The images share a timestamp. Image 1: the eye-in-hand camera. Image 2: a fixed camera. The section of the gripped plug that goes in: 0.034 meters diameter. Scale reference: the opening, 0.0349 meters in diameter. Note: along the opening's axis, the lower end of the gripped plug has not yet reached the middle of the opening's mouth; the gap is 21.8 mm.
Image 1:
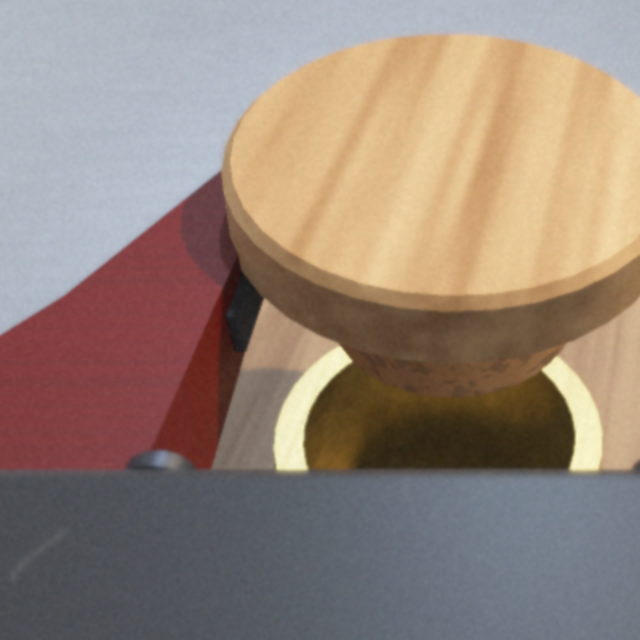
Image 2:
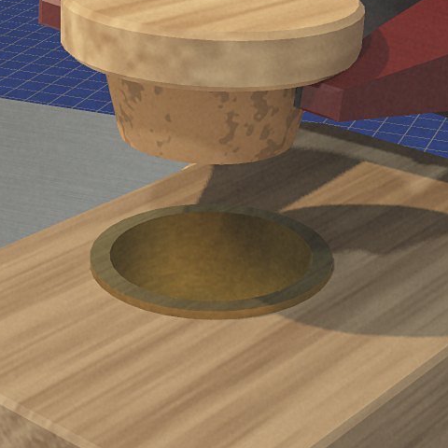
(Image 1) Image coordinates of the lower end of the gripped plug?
(454, 303)

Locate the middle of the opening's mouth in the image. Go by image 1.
(441, 430)

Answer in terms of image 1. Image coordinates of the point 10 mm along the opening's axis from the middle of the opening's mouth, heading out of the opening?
(443, 375)

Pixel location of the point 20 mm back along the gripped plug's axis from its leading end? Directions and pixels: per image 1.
(456, 168)

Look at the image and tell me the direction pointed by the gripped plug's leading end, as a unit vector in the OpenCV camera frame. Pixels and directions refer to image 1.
[-0.08, 0.78, 0.62]

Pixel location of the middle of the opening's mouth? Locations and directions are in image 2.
(211, 253)

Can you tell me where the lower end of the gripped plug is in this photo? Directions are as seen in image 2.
(207, 133)

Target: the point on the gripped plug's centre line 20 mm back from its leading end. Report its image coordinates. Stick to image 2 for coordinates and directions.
(212, 12)

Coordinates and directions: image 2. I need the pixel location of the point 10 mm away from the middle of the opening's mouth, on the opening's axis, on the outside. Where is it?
(212, 199)

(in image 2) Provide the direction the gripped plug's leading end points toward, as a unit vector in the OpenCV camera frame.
[-0.05, 0.90, 0.44]

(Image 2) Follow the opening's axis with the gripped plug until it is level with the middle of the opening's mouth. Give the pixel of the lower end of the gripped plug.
(205, 252)

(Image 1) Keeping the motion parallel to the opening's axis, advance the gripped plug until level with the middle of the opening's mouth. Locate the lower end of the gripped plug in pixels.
(449, 429)

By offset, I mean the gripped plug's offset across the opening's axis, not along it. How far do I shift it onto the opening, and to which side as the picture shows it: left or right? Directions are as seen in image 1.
1.1 mm to the left

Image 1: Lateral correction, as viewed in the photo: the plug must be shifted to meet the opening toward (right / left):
Left

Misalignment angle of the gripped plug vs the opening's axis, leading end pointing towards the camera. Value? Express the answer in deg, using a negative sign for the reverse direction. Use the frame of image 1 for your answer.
-2

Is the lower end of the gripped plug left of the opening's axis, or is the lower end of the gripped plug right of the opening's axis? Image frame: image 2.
left

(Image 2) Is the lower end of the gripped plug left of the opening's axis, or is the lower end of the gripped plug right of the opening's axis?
left
